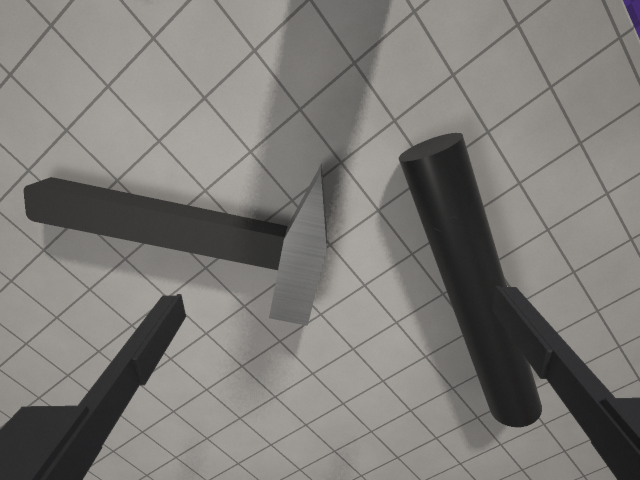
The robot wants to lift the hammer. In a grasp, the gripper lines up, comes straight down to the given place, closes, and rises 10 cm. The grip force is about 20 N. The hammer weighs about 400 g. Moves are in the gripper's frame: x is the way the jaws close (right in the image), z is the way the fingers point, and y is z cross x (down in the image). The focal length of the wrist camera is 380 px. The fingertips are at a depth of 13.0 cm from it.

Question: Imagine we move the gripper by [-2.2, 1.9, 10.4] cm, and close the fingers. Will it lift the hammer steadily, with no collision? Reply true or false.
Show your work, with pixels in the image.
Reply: Open fingertips: [213, 240] and [384, 235]
Their height above the table: 0.8 cm
Way in: a finger hits the hammer at [206, 240].
Answer: false
